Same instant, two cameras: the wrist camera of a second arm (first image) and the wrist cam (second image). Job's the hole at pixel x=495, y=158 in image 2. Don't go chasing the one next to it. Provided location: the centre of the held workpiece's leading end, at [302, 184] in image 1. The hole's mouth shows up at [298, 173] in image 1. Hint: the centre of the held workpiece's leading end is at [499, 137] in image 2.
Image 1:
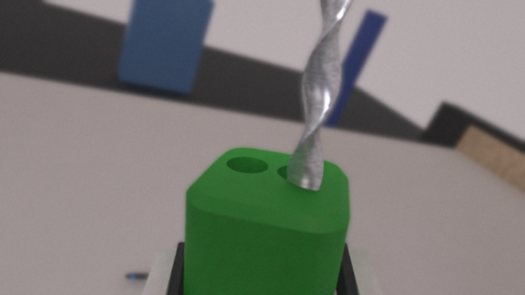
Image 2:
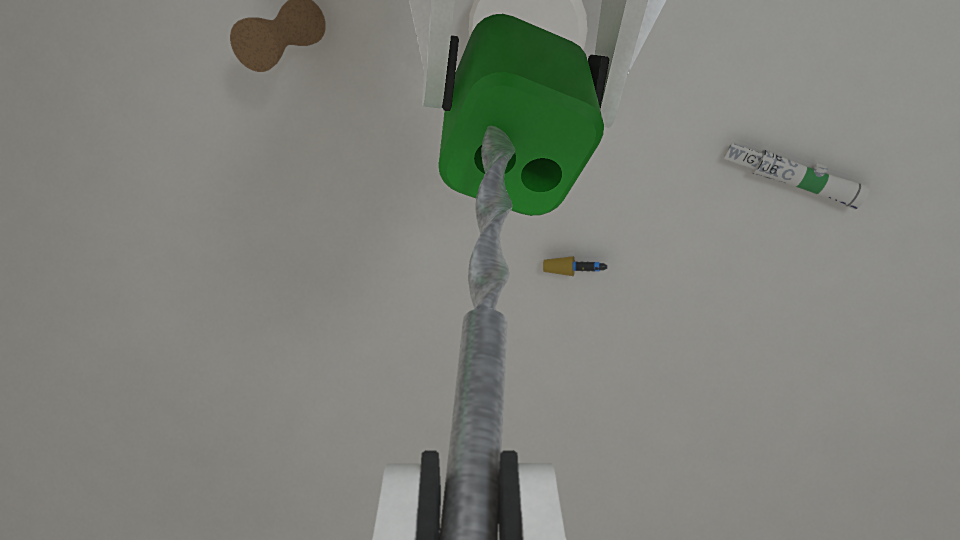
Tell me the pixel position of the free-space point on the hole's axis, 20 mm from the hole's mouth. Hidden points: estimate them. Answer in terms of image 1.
[312, 75]
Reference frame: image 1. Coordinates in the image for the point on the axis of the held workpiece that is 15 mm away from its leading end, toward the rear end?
[316, 106]
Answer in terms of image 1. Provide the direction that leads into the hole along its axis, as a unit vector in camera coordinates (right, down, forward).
[-0.09, 0.94, 0.33]
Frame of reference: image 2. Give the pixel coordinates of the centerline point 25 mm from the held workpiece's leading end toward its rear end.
[493, 217]
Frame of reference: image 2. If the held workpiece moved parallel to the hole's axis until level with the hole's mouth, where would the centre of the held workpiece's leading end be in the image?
[499, 136]
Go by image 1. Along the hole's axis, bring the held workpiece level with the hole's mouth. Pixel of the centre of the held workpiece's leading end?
[302, 185]
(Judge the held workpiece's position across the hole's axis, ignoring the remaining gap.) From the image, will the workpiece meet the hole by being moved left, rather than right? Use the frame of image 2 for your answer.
Yes
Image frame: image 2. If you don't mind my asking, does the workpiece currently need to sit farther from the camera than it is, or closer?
farther
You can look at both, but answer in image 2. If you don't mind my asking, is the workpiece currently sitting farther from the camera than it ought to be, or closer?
closer
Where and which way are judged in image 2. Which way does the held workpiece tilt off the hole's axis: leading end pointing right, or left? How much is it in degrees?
3° right
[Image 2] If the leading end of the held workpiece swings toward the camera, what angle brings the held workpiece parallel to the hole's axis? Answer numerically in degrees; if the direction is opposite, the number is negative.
-3
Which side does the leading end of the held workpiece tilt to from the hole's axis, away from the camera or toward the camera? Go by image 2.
Toward
